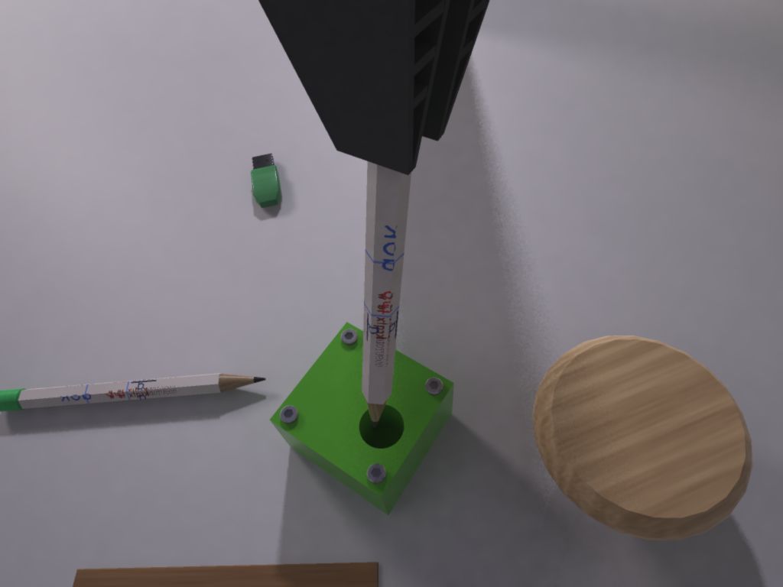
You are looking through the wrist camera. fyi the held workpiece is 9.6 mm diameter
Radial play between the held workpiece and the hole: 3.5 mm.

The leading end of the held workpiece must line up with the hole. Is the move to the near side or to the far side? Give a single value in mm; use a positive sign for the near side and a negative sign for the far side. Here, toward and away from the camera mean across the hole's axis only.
-2

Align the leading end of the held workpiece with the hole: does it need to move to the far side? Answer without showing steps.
Yes

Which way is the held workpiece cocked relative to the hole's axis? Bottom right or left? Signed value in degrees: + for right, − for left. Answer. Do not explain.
-10

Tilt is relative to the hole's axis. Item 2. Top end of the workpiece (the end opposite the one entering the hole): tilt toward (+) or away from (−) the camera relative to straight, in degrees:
-11°

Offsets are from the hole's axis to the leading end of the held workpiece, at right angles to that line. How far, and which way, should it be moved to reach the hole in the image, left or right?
2 mm right

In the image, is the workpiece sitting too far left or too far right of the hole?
Left
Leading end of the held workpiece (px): (374, 425)
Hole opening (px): (381, 426)
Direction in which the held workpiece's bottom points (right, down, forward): [-0.05, 0.71, 0.70]
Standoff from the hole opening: 9 mm
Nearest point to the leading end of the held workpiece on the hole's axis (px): (379, 417)
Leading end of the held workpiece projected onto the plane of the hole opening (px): (377, 434)
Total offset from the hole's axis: 3 mm
